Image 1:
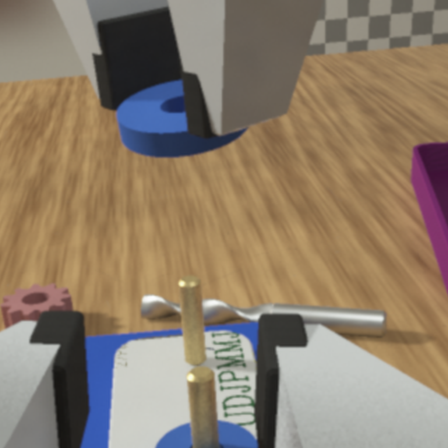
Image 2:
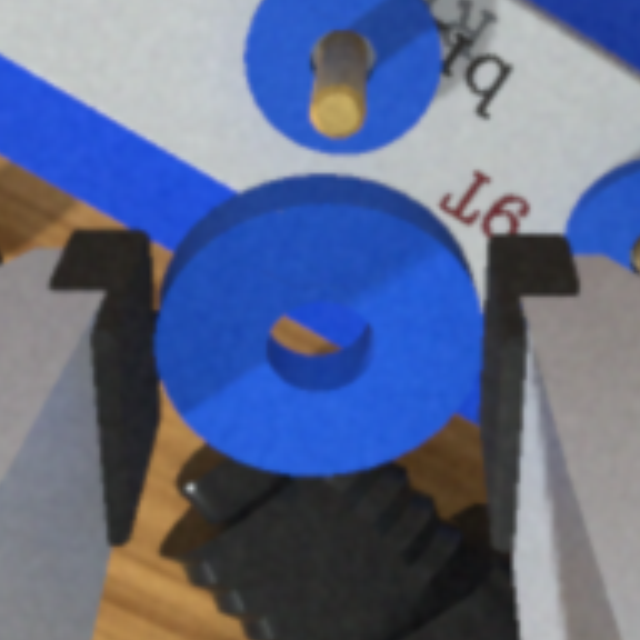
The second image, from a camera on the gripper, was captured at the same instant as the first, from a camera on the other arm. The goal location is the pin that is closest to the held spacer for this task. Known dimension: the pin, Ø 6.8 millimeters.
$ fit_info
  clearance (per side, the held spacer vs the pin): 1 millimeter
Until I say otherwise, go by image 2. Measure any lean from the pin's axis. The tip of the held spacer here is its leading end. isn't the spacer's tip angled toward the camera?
yes
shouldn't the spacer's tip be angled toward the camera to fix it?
no
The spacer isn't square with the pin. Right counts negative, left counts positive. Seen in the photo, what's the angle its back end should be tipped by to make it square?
6°
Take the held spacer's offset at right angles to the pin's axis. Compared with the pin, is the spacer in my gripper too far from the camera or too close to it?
It's too close to the camera.
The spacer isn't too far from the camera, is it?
No, it isn't.
